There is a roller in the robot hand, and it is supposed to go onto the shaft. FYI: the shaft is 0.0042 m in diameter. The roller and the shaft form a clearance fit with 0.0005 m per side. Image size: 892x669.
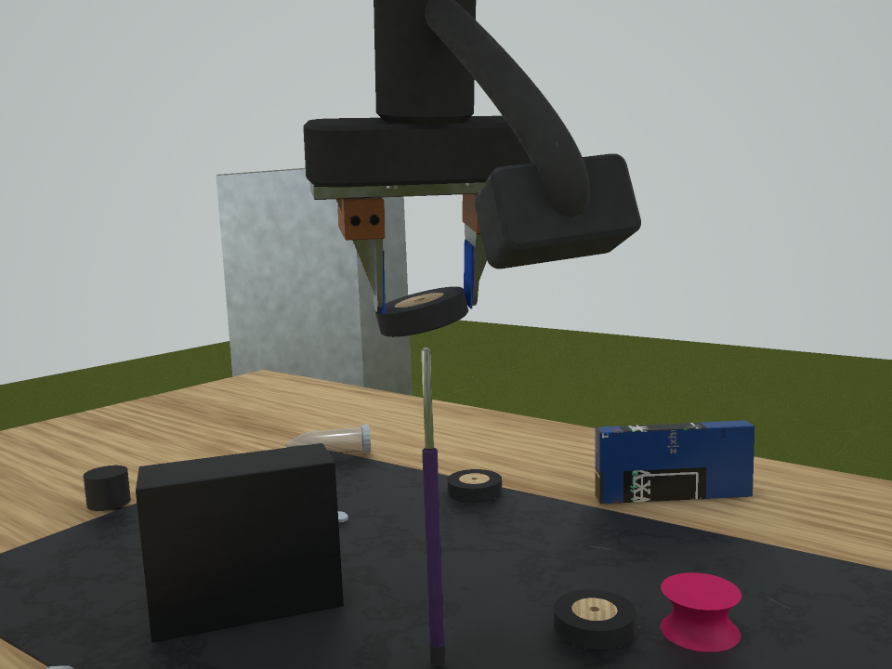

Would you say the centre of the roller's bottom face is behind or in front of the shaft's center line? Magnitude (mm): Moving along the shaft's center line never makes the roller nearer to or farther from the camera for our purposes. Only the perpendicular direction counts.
Can't tell exactly from this view: somewhere between 3.0 mm behind and 13.0 mm behind. A closer look or another angle would help.
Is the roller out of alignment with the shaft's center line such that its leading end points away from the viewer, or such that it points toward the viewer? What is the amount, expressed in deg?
away, 3°
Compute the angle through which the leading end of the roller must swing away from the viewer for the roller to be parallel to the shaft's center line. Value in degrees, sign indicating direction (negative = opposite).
-3
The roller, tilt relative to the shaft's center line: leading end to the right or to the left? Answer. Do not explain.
right
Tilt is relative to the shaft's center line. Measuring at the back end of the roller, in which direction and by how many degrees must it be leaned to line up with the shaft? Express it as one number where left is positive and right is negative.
-12°
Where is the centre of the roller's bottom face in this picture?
x=424, y=322
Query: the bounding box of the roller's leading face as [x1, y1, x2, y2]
[381, 308, 469, 337]
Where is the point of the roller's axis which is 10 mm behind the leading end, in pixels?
x=419, y=302
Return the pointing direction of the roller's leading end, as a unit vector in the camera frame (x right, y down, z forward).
[0.24, 0.95, 0.22]
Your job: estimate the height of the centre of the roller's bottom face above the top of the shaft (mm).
10.7 mm
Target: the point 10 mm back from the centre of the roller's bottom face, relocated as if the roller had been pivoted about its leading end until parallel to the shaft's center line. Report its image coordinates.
x=424, y=301
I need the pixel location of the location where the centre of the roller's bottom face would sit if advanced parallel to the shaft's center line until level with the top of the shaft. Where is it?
x=425, y=345
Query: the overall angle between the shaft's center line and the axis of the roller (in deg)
12°
